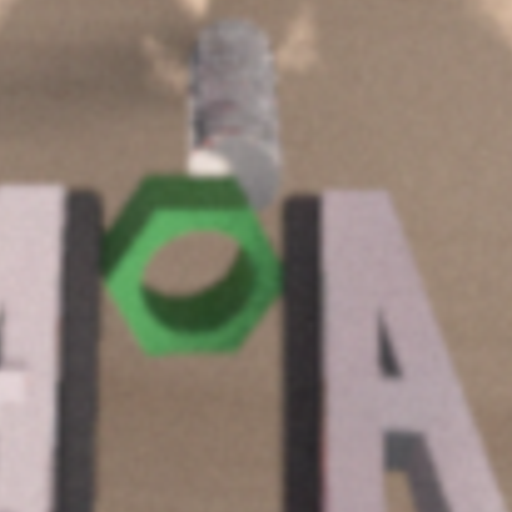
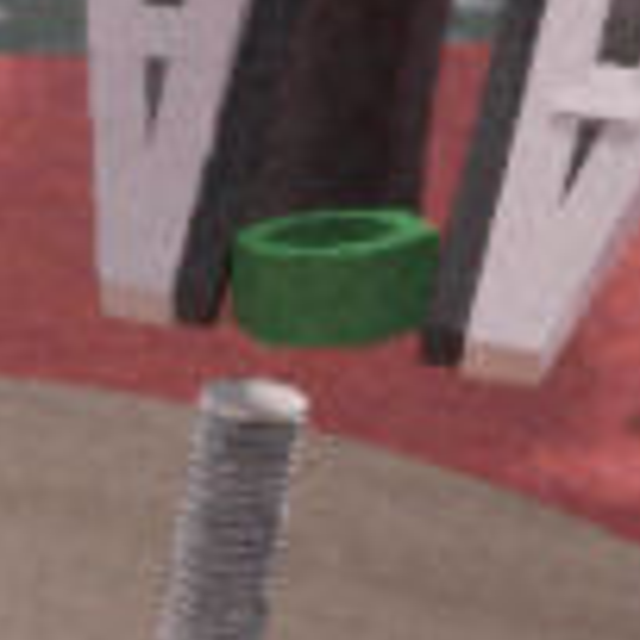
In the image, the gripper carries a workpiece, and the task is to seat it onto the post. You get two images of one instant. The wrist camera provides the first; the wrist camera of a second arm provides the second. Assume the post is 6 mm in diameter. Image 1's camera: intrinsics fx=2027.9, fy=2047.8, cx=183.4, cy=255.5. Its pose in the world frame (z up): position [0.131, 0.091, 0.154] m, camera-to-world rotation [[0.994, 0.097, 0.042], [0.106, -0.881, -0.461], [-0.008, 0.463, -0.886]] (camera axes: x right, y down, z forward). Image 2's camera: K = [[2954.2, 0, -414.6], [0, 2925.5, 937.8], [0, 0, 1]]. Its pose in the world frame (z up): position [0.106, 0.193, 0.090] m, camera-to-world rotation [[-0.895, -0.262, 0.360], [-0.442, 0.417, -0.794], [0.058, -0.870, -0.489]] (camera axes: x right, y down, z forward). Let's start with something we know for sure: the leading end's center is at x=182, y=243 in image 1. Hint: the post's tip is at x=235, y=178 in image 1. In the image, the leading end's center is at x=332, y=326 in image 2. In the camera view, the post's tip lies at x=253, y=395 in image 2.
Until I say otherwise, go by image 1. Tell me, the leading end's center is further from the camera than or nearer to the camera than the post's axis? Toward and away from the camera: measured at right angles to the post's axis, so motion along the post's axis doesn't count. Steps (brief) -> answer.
Image 1: leading end at x=182, y=243, post at x=235, y=178
Image 2: leading end at x=332, y=326, post at x=253, y=395
Let g be the gap along the axis, d the offset away from image 1's camera, and s the offset to the right in image 1
s ≈ -3.3 mm
In image 1 it looks 3.8 mm out along the axis: 0.43 g + 0.9 d + 0.03 s = 3.8
In image 2 it looks 4.2 mm out along the axis: 0.95 g + 0.3 d + 0.03 s = 4.2
Solving: g = 3.7 mm, d = 2.6 mm
=> further
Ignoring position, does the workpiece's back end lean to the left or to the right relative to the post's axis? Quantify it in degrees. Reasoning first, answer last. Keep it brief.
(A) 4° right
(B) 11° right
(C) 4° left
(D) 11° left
Leading end at x=182, y=243
10 mm back along its center line: x=214, y=325
If it were straight, that would be at x=181, y=324
The difference has a component of 33.1 px to the right
At about 17.59 px/mm, that's 33.1 / 17.59 = 1.9 mm
Its back end leans asin(1.9 / 10) = 11° that way, so its leading end points to the left
=> B
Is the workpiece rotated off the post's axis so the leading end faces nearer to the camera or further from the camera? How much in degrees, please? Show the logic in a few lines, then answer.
Leading end at x=182, y=243
10 mm back along its center line: x=214, y=325
If it were straight, that would be at x=181, y=324
The difference has a component of 2.2 px further from the camera
At about 15.47 px/mm, that's 2.2 / 15.47 = 0.1 mm
Its back end leans asin(0.1 / 10) = 1° that way, so its leading end points nearer to the camera
=> 1° nearer
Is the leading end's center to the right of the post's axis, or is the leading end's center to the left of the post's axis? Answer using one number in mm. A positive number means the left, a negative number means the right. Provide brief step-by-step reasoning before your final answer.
Leading end at x=182, y=243, post at x=235, y=178
Gap along the axis ≈ 3.7 mm
Pushed straight on, it lands at x=183, y=215
Its miss has a component of 52.2 px to the left
Scale that way ≈ 16.0 px/mm
Offset = 52.2 / 16.0 = 3.3 mm
=> 3.3
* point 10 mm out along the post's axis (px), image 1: x=237, y=253
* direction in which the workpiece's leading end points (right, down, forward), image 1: [-0.18, -0.47, 0.87]
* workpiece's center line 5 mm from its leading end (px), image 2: x=332, y=234
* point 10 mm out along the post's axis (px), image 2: x=285, y=214
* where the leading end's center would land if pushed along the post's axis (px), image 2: x=320, y=391
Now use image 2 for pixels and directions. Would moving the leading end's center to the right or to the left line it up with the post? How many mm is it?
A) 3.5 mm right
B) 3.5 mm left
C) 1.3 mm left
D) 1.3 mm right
B
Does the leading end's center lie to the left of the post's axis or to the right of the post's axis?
right
